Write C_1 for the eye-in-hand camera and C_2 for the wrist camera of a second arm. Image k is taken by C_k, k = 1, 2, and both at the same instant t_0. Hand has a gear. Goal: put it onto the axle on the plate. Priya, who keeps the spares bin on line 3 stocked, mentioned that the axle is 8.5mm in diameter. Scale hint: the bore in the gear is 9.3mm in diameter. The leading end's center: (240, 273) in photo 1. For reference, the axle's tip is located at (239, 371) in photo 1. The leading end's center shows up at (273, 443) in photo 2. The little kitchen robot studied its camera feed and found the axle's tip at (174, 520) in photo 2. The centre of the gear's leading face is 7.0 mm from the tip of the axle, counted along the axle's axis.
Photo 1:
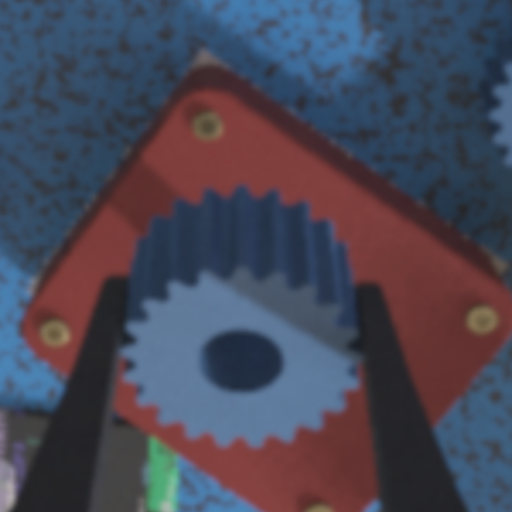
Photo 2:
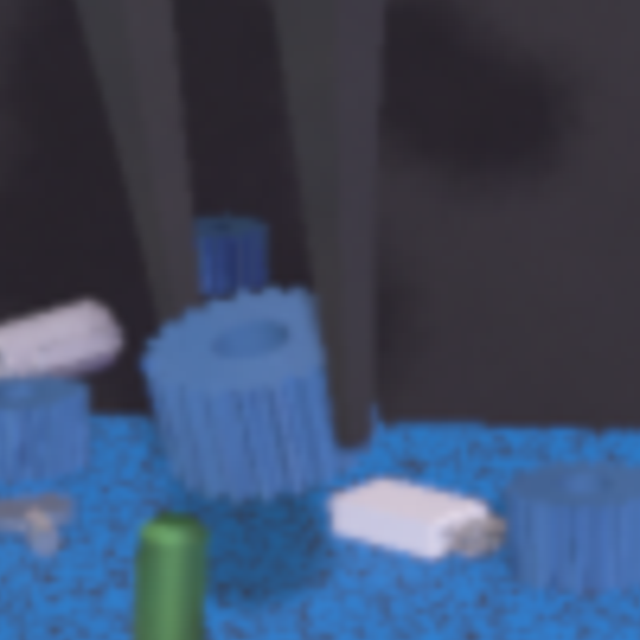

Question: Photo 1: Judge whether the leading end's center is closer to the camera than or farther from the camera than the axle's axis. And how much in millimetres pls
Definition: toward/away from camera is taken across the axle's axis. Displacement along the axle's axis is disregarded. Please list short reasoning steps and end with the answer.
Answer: Photo 1: leading end at (240, 273), axle at (239, 371)
Photo 2: leading end at (273, 443), axle at (174, 520)
Let g be the gap along the axis, d the offset away from photo 1's camera, and s the offset to the right in photo 1
s ≈ -0.1 mm
In photo 1 it looks -11.1 mm out along the axis: 0.41 g + 0.91 d = -11.1
In photo 2 it looks 9.8 mm out along the axis: 0.95 g - 0.2 d - 0.23 s = 9.8
Solving: g = 7.1 mm, d = -15.4 mm
Answer: Closer, 15.4 mm
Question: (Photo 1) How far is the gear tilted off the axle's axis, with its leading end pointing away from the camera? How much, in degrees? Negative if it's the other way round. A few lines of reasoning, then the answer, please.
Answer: If it were straight, the gear would be seen about 20° from end-on
It's seen about 40° from end-on
Its back end leans 40 - 20 = 20° farther from the camera, so its leading end points closer to the camera
Answer: -20
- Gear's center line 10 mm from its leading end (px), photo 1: (240, 333)
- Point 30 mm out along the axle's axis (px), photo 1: (238, 498)
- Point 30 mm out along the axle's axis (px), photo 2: (188, 269)
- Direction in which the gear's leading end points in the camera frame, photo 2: [0.17, 0.88, 0.44]
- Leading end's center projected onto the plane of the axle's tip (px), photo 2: (269, 498)
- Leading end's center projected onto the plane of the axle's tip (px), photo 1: (240, 253)
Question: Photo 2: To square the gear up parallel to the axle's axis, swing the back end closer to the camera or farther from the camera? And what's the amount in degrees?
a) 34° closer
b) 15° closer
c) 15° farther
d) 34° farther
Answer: c
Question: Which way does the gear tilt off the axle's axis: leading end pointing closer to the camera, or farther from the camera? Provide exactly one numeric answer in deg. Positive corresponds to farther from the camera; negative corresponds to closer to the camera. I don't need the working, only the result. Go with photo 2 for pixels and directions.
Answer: 15
